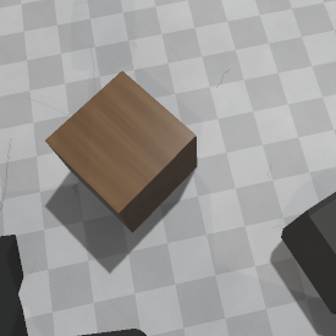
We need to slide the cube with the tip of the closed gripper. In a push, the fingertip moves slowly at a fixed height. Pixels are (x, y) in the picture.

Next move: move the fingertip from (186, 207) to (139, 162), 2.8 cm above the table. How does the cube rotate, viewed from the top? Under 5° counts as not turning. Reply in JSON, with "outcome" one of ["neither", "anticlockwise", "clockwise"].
{"outcome": "neither"}
